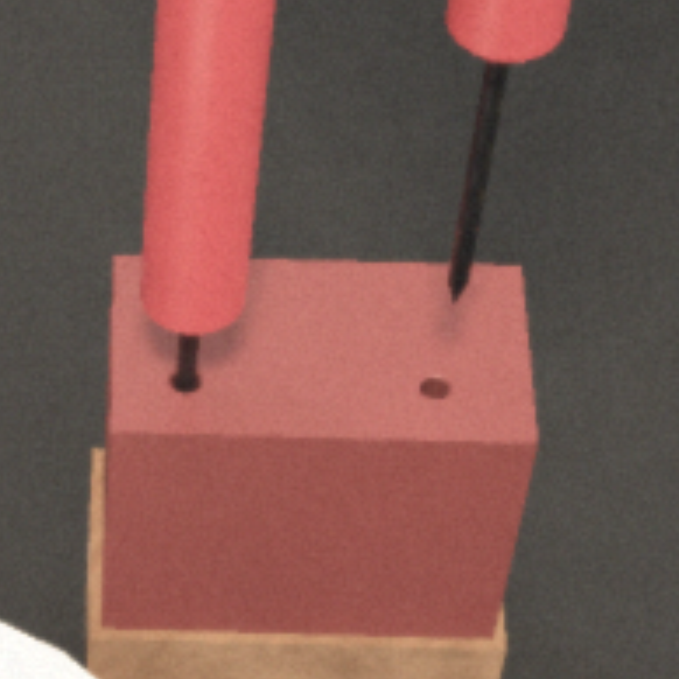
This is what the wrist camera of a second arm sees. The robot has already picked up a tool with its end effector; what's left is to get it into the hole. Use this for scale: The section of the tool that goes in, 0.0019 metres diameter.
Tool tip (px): (454, 303)
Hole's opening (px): (435, 386)
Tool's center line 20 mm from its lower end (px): (485, 129)
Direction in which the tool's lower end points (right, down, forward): [0.00, 0.56, 0.83]
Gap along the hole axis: 13.0 mm
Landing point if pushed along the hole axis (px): (435, 404)
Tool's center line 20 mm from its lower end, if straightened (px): (485, 129)
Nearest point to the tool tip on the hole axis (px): (453, 285)
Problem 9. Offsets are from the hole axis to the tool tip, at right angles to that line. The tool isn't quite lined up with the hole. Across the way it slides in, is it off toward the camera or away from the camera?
toward
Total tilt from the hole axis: 0°
